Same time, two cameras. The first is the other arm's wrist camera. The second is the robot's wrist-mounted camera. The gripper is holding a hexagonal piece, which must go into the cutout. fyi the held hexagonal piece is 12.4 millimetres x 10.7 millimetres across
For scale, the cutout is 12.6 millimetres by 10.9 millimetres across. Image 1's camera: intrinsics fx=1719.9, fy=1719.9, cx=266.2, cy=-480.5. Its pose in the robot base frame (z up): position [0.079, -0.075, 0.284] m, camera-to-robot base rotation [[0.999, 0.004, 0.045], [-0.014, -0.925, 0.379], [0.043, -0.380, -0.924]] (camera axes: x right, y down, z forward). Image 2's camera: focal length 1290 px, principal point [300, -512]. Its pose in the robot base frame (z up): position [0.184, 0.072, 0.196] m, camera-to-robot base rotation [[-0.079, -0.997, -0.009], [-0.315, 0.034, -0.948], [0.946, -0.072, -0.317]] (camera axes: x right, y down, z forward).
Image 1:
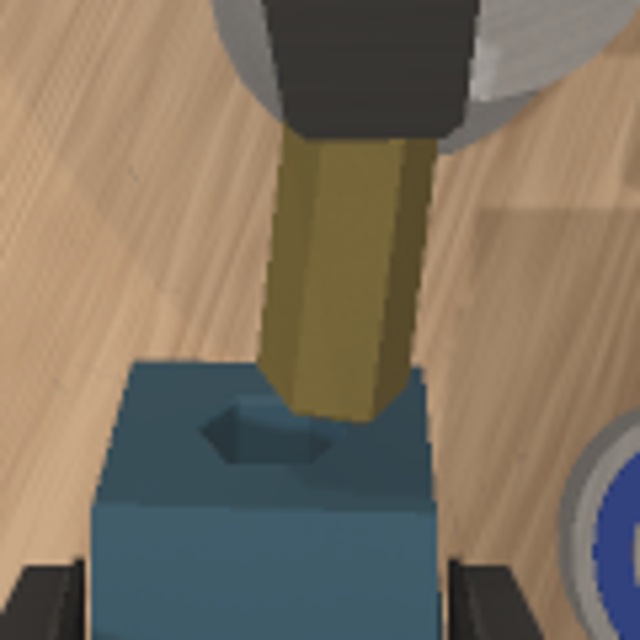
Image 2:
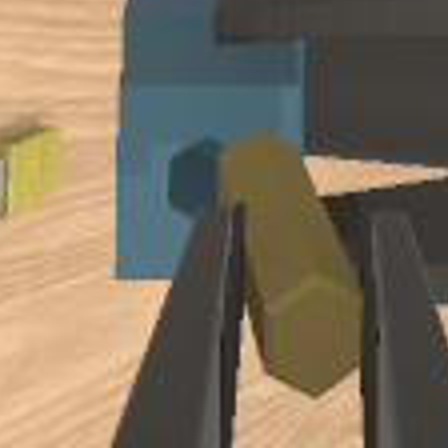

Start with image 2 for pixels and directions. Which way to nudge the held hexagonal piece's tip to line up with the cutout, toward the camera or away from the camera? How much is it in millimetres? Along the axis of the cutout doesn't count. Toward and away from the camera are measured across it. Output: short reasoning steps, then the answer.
Image 2: tip at [257, 173], cutout at [207, 183]
Image 1: tip at [331, 383], cutout at [271, 429]
Let g be the gap along the axis, d the offset away from image 2's camera, and s the offset to the right in image 2
s ≈ 6.7 mm
In image 2 it looks -1.5 mm out along the axis: 0.48 g + 0.88 d - 0.03 s = -1.5
In image 1 it looks 3.3 mm out along the axis: 0.9 g + 0.03 d - 0.43 s = 3.3
Solving: g = 7.0 mm, d = -5.3 mm
Answer: away, 5.3 mm

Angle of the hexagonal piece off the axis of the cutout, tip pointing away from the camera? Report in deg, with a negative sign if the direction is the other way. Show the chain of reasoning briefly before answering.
Tip at [257, 173]
30 mm back along its center line: [297, 286]
If it were straight, that would be at [256, 319]
The difference has a component of 31.0 px toward the camera
At about 9.01 px/mm, that's 31.0 / 9.01 = 3.4 mm
Its back end leans asin(3.4 / 30) = 7° that way, so its tip points away from the camera
Answer: +7

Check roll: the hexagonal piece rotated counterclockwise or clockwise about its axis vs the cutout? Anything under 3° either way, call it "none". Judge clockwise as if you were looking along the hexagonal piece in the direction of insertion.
none

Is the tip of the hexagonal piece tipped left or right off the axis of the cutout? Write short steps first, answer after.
Tip at [257, 173]
30 mm back along its center line: [297, 286]
If it were straight, that would be at [256, 319]
The difference has a component of 40.4 px right
At about 9.03 px/mm, that's 40.4 / 9.03 = 4.5 mm
Its back end leans asin(4.5 / 30) = 9° that way, so its tip points left
Answer: left
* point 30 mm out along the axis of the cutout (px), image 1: [271, 73]
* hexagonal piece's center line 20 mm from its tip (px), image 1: [358, 151]
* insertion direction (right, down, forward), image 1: [0.00, 1.00, -0.04]
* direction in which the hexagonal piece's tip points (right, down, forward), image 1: [-0.10, 0.99, 0.12]
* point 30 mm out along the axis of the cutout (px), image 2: [196, 324]
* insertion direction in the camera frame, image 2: [-0.03, -0.01, 1.00]
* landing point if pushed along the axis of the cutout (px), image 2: [257, 145]
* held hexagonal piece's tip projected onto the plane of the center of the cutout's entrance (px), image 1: [331, 473]
